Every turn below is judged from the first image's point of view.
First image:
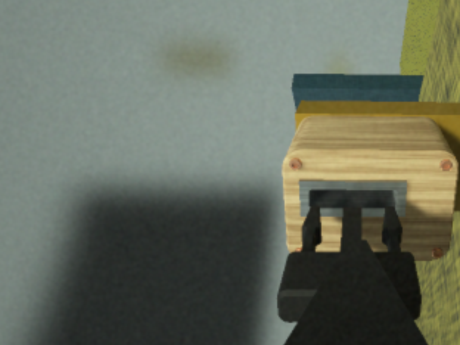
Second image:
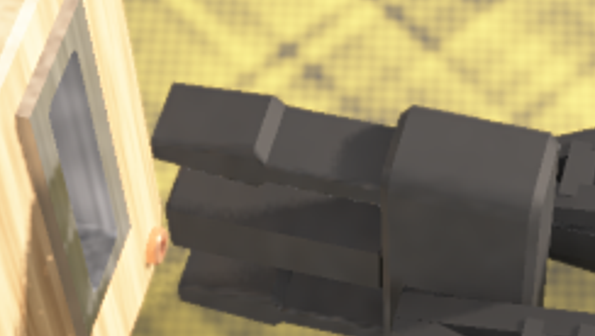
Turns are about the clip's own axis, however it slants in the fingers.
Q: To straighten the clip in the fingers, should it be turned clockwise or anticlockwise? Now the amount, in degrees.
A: 0°
